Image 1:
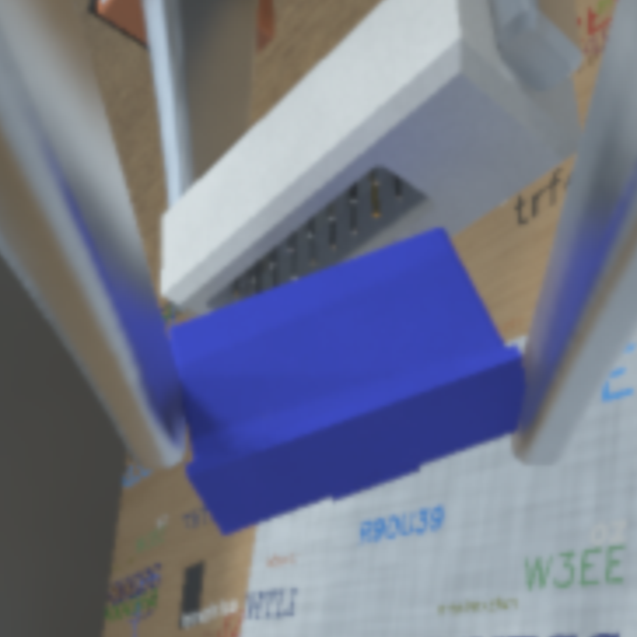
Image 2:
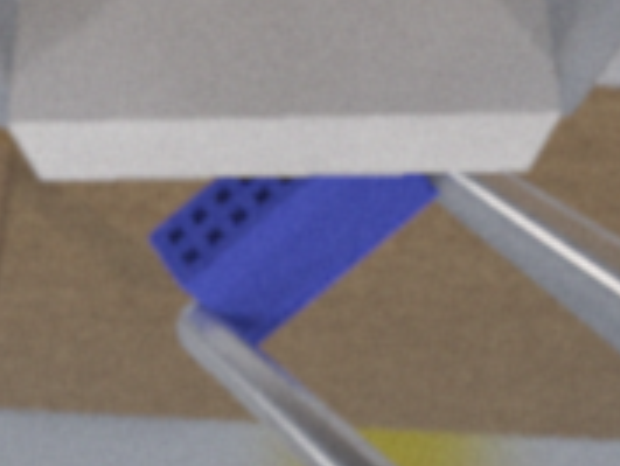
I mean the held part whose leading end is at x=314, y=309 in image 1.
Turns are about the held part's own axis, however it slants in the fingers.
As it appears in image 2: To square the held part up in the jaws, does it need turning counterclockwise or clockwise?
Counterclockwise
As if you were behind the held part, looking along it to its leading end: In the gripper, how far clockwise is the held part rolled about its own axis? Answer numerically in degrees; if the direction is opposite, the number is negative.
-14
